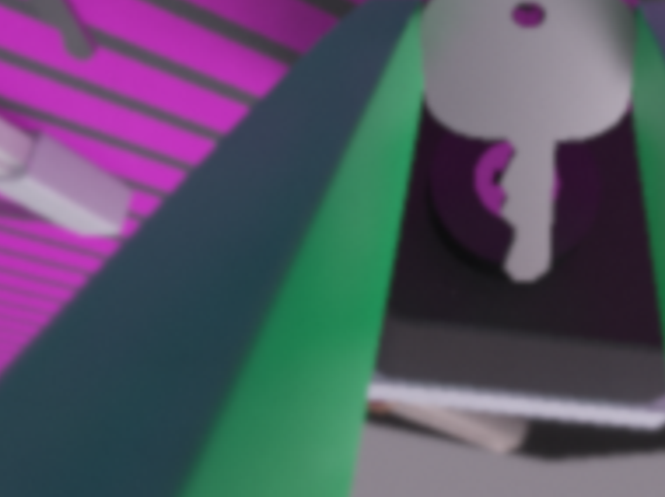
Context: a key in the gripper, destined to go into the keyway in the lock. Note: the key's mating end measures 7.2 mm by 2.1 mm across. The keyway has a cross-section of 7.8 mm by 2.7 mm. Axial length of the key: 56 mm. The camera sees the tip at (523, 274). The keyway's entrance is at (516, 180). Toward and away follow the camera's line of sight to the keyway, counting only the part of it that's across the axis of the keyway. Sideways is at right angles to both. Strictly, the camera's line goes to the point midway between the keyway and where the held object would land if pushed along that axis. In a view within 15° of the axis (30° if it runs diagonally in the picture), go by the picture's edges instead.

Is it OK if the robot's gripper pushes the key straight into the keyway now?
No. Tilt the key's rear end 17° right and 13° closer to the camera, pivoting on its tip. Move the key 7.7 mm left and 13.1 mm farther from the camera. Then push it straight in.
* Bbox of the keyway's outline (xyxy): [491, 168, 541, 191]
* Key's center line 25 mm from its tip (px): (525, 159)
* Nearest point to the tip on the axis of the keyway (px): (517, 178)
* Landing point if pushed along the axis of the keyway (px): (522, 275)
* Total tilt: 22°
